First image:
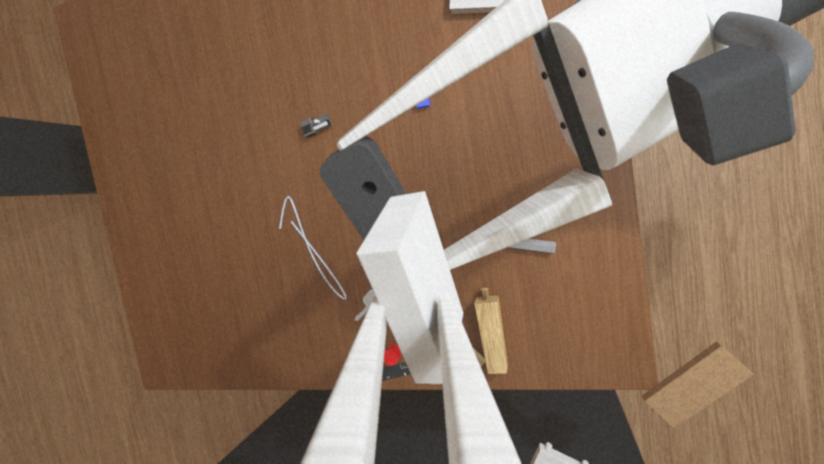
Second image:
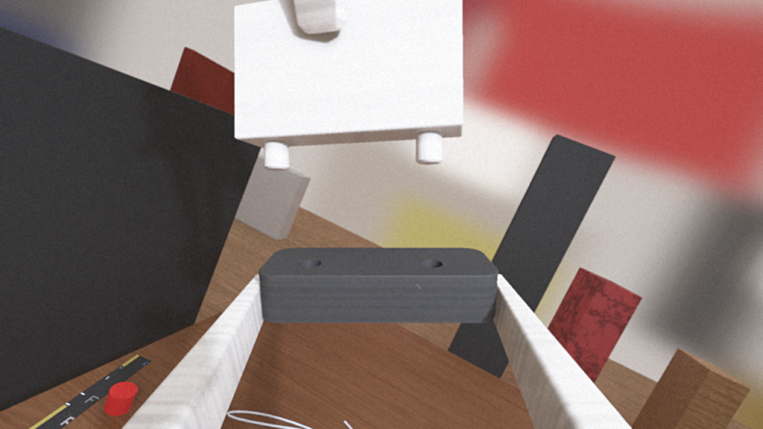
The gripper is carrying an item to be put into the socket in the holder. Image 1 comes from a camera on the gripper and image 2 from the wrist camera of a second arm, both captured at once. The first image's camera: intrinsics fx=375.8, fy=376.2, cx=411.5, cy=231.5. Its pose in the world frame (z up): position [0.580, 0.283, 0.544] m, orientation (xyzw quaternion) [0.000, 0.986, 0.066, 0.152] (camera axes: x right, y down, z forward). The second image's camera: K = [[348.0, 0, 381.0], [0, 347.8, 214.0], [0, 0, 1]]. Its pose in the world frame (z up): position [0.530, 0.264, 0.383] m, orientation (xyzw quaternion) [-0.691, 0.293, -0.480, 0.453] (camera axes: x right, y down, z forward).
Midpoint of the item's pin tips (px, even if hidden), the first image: (433, 248)
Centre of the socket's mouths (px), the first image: (391, 223)
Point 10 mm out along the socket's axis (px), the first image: (389, 231)
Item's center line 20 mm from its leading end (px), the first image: (424, 275)
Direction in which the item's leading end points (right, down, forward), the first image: [0.24, -0.54, 0.81]
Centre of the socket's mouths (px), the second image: (371, 263)
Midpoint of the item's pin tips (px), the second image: (349, 166)
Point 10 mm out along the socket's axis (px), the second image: (371, 238)
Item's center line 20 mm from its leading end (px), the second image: (348, 98)
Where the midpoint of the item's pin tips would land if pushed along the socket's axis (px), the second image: (351, 290)
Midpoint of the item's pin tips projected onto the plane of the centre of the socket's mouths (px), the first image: (432, 213)
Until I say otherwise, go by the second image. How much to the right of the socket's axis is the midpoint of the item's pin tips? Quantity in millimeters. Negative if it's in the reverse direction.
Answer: -7.0
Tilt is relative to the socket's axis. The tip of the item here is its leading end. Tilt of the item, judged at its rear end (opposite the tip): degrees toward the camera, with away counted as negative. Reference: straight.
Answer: -13.2°
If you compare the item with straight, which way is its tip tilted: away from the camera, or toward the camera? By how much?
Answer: Toward the camera, 13.2 degrees
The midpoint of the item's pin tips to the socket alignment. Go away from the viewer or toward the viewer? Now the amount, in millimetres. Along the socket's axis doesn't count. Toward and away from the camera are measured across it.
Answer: Away, 23.2 mm
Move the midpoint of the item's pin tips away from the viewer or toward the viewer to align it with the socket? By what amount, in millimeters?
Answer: Away, 23.2 mm
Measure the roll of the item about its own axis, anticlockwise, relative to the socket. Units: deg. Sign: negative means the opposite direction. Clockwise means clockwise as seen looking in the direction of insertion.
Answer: -12.5
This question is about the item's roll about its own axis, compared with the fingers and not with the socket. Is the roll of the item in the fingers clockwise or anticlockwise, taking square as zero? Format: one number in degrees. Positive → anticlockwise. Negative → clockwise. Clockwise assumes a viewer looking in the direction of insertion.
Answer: 17.2
